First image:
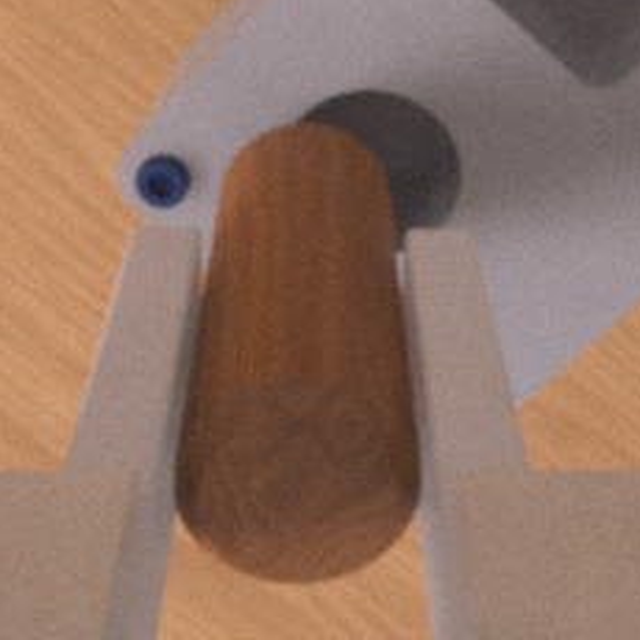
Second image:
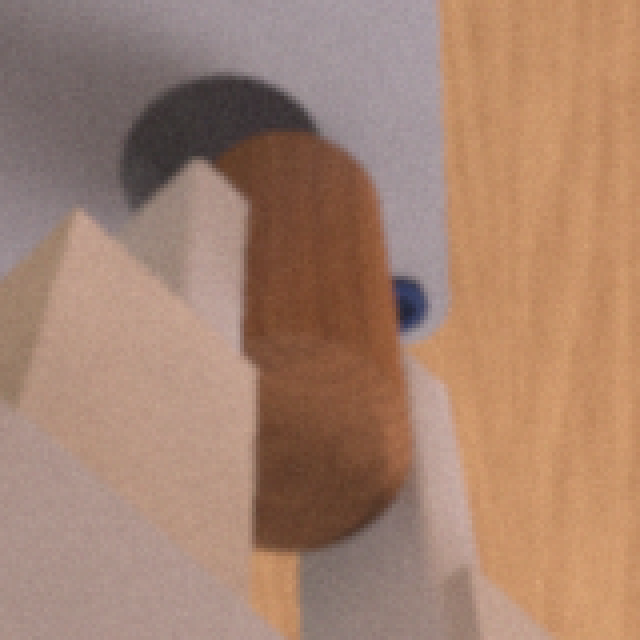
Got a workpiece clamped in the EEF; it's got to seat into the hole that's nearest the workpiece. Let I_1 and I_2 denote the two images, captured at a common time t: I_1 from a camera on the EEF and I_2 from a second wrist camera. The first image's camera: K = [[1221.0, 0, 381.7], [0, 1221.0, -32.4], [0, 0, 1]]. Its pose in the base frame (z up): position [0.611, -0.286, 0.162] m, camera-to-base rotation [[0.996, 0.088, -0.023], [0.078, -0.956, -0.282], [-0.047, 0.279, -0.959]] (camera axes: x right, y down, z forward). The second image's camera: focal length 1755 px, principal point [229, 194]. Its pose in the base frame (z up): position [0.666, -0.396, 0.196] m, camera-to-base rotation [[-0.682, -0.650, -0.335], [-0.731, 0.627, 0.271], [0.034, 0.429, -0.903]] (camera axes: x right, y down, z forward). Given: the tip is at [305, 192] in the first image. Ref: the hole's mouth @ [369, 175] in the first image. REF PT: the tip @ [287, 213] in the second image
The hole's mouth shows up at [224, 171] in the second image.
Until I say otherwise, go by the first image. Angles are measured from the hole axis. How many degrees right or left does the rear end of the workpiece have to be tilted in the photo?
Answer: 5.6° left.

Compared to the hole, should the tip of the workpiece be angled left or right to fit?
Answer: Right.

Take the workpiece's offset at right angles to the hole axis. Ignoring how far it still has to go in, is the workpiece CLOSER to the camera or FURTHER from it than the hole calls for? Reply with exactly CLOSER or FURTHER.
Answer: FURTHER

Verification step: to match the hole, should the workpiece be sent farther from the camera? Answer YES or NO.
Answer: NO

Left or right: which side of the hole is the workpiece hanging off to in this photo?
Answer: left

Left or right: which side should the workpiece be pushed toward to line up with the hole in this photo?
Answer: right
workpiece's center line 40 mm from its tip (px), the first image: [299, 419]
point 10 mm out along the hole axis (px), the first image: [364, 216]
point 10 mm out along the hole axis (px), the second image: [227, 214]
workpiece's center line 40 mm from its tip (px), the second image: [287, 398]
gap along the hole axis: 2.1 mm
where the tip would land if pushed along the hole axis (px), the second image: [286, 204]
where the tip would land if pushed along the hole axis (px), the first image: [307, 184]

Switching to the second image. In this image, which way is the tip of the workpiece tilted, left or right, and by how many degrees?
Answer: Right, 3.2 degrees
